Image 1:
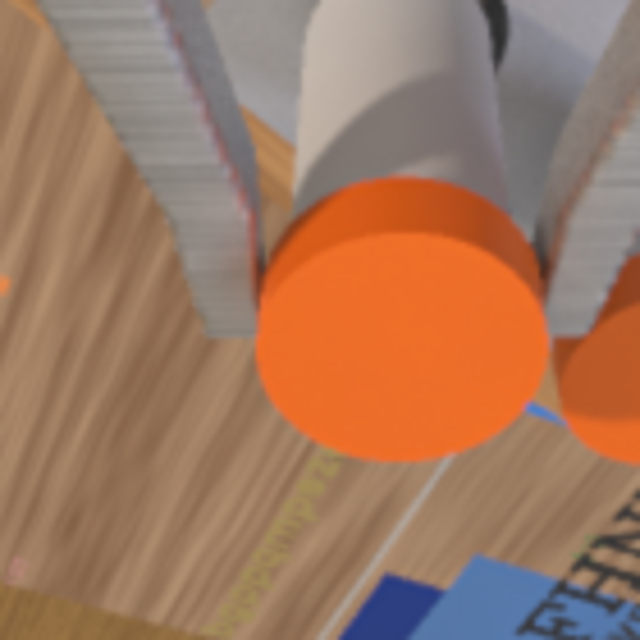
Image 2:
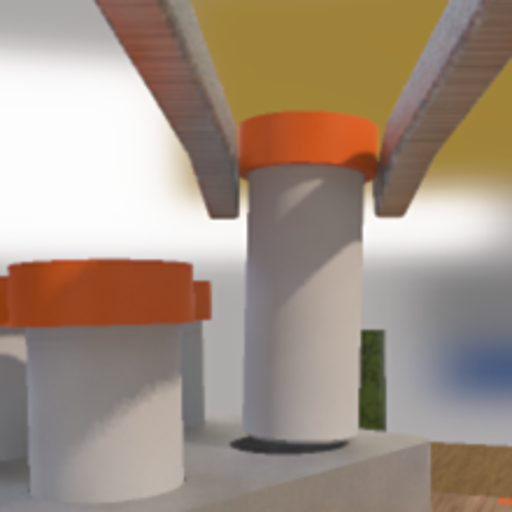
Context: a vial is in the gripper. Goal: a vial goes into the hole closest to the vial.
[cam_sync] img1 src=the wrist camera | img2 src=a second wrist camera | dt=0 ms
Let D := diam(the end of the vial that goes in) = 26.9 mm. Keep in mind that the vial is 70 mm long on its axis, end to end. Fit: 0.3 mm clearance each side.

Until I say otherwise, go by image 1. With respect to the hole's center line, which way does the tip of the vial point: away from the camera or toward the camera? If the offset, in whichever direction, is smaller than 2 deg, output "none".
none

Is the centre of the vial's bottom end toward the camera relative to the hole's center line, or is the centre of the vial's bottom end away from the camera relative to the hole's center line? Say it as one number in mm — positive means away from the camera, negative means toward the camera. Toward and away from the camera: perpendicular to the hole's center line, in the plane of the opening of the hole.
0.8

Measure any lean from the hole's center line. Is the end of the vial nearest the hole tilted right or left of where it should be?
right

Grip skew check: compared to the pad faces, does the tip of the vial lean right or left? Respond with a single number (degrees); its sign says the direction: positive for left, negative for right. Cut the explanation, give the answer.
-2
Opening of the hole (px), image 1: x=414, y=36
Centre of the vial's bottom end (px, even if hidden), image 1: x=397, y=49
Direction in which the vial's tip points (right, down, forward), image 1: [0.03, -0.73, 0.68]
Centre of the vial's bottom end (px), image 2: x=299, y=434
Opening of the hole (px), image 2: x=288, y=442
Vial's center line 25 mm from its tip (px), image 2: x=302, y=326
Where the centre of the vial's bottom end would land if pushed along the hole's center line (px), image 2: x=299, y=441
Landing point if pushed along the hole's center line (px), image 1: x=396, y=44

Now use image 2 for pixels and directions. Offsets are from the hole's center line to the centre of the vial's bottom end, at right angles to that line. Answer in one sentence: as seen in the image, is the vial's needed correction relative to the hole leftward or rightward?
Its needed correction is leftward.
